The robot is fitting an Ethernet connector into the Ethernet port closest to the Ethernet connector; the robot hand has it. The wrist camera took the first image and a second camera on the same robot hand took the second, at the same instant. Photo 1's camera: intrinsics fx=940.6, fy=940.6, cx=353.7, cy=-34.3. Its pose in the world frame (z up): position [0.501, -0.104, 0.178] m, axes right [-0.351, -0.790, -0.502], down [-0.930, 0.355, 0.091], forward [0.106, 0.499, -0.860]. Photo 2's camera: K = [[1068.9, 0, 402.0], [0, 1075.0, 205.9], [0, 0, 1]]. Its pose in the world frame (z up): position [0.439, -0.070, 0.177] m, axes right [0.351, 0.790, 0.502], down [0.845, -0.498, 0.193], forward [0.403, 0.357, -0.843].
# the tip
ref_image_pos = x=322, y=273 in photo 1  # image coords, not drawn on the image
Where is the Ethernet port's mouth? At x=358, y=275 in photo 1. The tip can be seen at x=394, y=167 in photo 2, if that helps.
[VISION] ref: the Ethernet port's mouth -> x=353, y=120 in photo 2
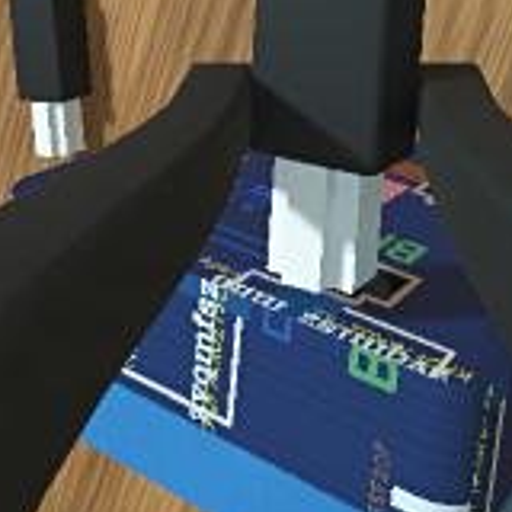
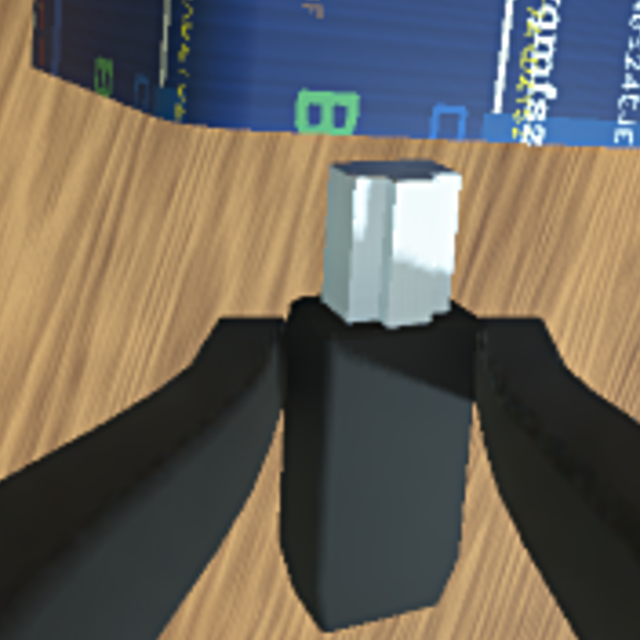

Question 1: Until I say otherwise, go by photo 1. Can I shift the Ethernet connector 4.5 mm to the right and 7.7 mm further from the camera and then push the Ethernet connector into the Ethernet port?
No. Tilt the Ethernet connector's back end 2 deg to the right and 5 deg nearer to the camera, pivoting on its tip. Twist it 3 deg clockwise, as seen from its back end. Then make that move, and slide it straight in.
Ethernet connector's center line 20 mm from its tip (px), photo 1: x=333, y=113
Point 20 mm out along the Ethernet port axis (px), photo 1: x=374, y=129
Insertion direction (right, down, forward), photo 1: [-0.10, 0.98, 0.17]
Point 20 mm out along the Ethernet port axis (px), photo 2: x=336, y=300
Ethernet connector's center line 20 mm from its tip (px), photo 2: x=381, y=352
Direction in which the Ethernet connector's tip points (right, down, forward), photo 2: [0.07, -0.97, -0.25]
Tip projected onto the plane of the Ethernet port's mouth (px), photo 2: x=398, y=131
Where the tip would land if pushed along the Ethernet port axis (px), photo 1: x=319, y=301
